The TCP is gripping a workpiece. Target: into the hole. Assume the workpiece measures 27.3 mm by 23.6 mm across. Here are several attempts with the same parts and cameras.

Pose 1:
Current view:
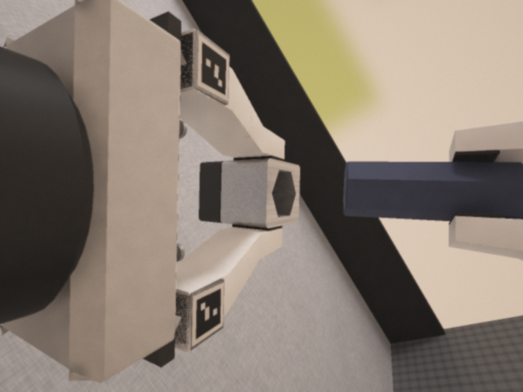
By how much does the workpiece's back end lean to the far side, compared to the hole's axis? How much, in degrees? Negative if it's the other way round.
17.4
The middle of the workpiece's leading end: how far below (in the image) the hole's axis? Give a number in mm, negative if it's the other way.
-2.8

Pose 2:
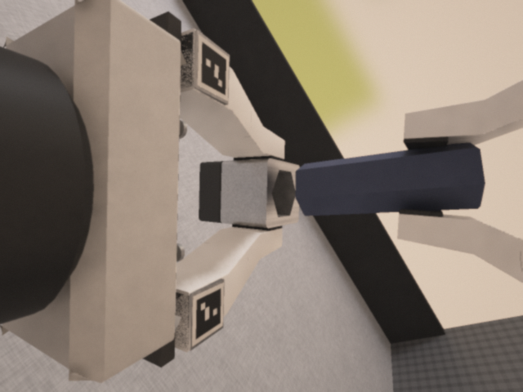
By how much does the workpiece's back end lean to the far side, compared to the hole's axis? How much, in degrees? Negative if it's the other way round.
4.0
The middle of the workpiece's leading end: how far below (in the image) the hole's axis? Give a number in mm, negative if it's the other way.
-2.3

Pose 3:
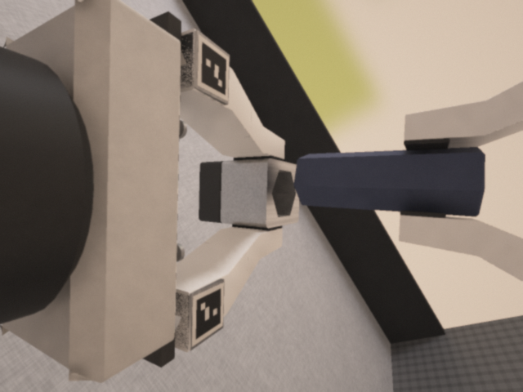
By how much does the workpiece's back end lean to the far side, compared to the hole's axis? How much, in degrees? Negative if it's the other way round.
-0.3
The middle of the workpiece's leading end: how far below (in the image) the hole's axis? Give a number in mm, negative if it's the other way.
-7.6

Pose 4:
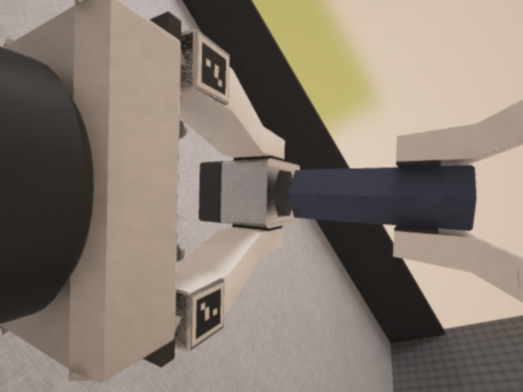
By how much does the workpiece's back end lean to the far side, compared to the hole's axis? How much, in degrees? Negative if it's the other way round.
0.0
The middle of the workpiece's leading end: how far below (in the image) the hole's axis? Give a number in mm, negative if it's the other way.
0.0

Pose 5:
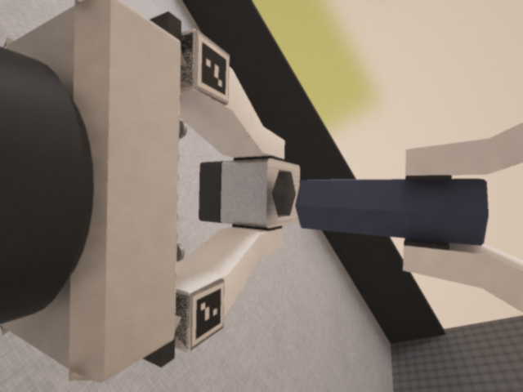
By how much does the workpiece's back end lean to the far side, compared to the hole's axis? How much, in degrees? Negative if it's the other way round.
0.0
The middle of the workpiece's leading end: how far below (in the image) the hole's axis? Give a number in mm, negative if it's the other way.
4.5
